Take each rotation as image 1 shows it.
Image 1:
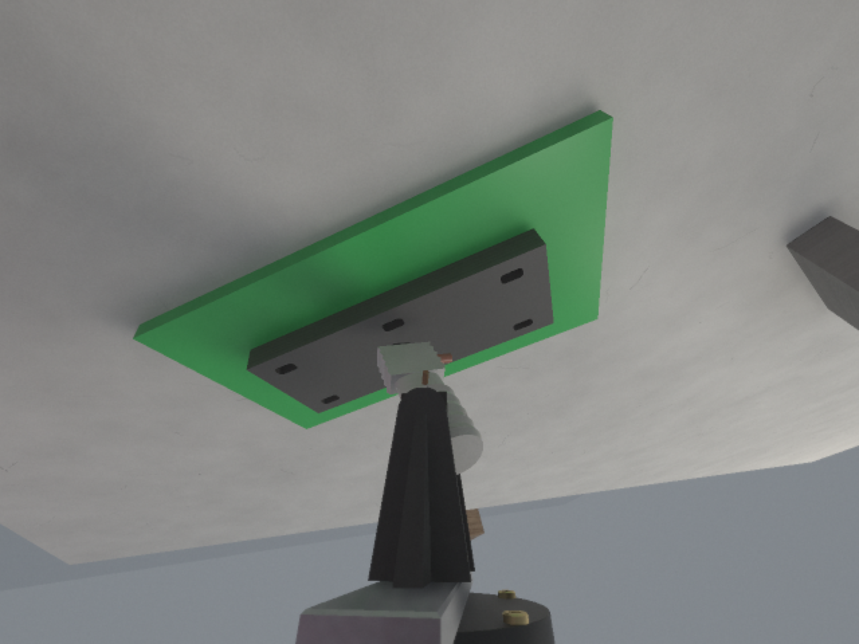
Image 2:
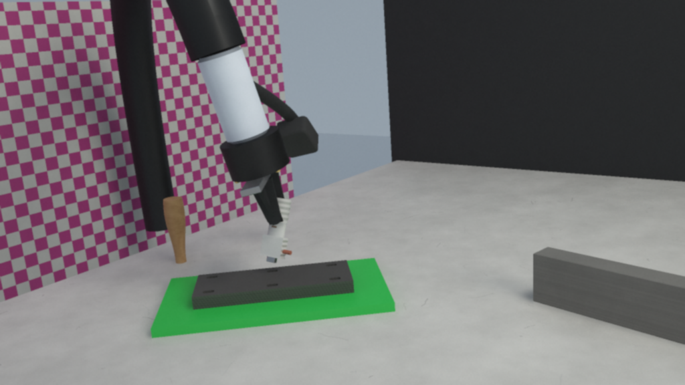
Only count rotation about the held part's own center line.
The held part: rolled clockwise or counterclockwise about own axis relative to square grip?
clockwise
